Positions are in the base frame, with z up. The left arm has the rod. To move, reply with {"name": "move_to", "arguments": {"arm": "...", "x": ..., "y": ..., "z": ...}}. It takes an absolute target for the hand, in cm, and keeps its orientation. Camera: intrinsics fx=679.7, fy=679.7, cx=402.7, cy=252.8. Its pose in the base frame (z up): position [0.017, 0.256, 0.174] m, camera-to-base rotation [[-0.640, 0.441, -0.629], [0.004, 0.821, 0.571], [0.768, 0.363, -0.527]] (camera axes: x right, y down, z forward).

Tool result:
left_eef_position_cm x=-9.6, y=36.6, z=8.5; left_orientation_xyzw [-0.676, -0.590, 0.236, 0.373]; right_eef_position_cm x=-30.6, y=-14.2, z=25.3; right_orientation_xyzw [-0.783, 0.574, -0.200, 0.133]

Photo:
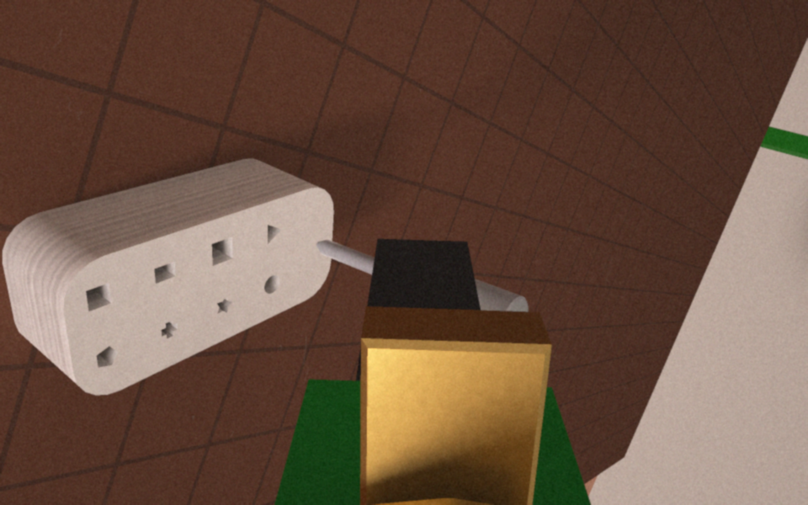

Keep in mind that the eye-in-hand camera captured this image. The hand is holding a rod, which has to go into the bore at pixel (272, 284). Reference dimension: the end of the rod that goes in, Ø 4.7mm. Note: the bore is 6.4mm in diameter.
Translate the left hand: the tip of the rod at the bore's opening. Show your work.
Now at x=-9.6, y=36.6, z=8.5
Move by x=0.7, y=1.8, z=-1.6
x: -9.6 + 0.7 = -8.9
y: 36.6 + 1.8 = 38.4
z: 8.5 - 1.6 = 6.9
Answer: {"name": "move_to", "arguments": {"arm": "left", "x": -8.9, "y": 38.4, "z": 6.9}}
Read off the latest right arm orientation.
[-0.783, 0.574, -0.200, 0.133]
